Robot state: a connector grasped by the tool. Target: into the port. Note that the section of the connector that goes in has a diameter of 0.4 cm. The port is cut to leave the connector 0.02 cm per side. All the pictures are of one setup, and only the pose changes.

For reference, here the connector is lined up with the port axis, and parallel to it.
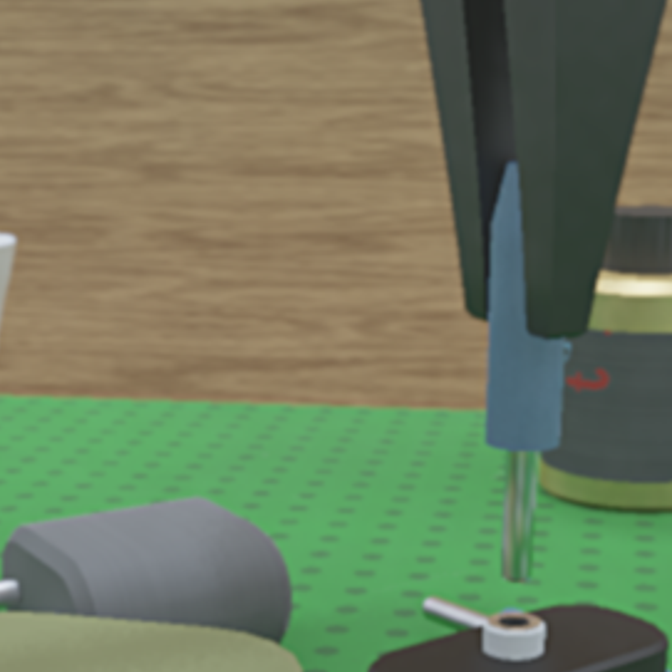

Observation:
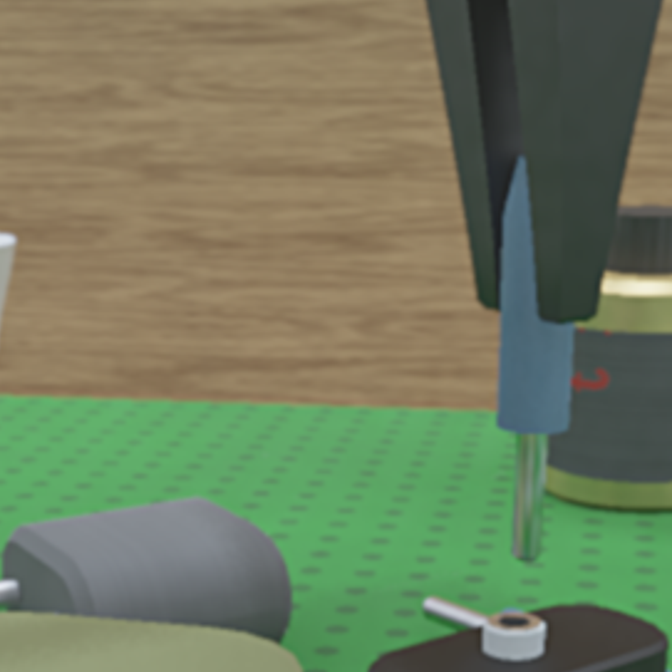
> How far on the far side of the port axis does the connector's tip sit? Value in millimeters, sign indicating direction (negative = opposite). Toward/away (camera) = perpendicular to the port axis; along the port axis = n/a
8.6

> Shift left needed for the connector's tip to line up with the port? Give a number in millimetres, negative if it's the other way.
1.2

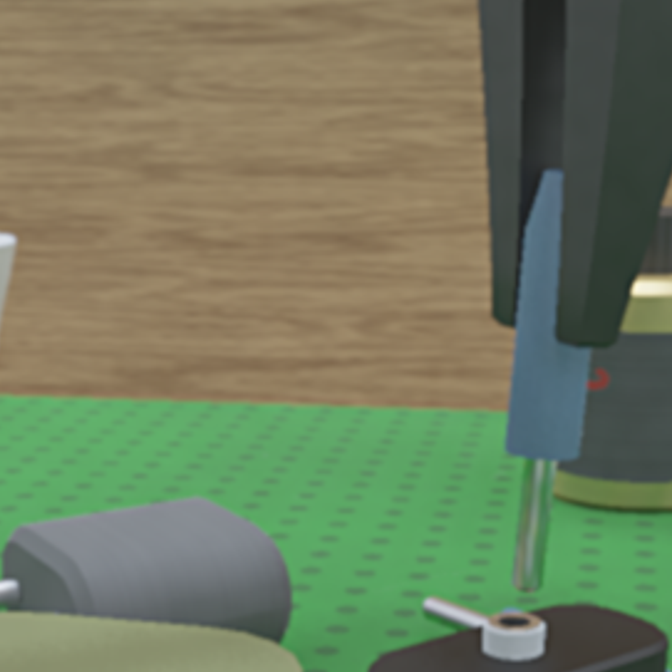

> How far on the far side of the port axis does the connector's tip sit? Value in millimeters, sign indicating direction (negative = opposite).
-0.6

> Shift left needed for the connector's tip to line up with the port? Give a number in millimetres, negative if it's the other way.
1.4

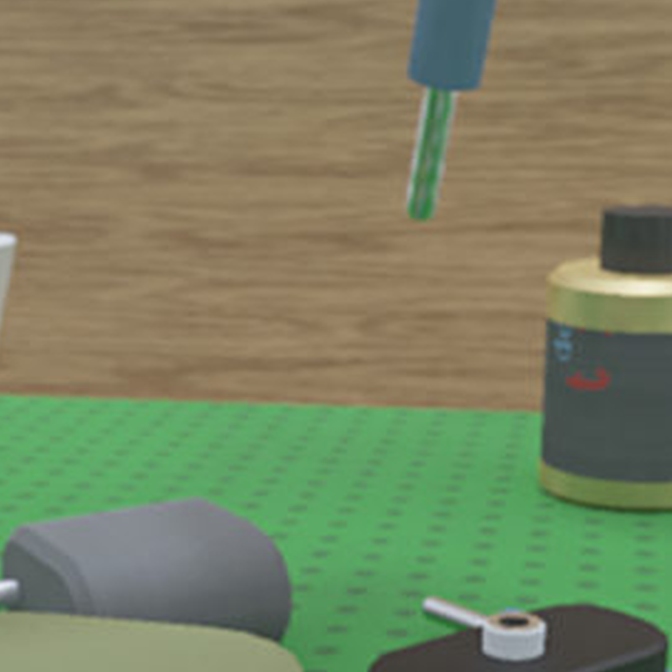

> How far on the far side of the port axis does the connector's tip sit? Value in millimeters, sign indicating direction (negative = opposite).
17.0

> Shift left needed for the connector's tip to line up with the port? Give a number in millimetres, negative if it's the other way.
-13.8

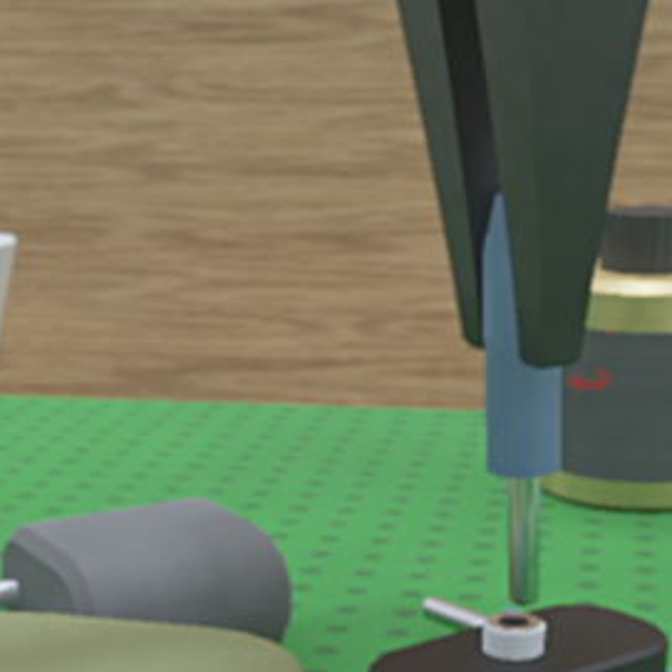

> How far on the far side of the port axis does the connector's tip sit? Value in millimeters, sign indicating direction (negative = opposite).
1.1

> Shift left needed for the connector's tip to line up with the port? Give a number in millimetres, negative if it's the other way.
1.1

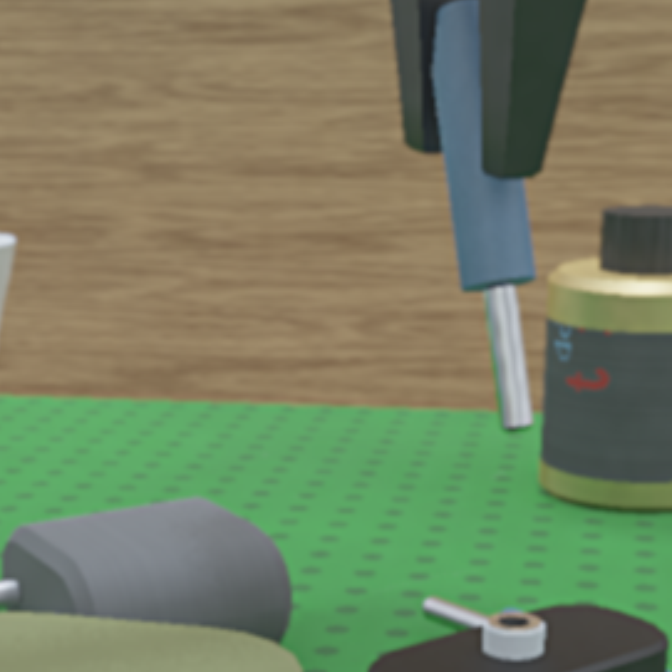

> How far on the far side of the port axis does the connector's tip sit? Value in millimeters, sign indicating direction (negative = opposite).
-2.7

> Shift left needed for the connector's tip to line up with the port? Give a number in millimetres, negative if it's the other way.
-0.6

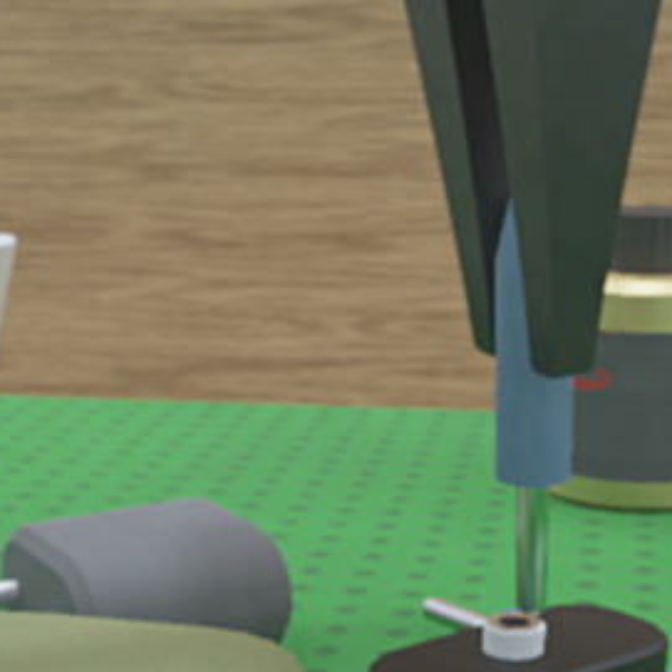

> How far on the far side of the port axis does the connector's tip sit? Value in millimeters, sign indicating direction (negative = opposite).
-1.3

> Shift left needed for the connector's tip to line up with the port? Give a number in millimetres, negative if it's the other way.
2.1

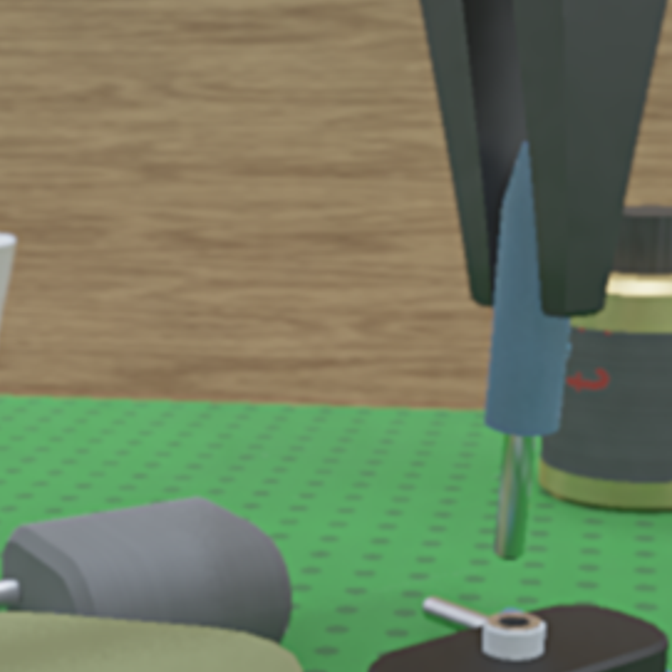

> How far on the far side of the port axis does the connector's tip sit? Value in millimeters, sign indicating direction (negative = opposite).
1.3

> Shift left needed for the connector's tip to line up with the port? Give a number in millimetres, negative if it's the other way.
-1.1
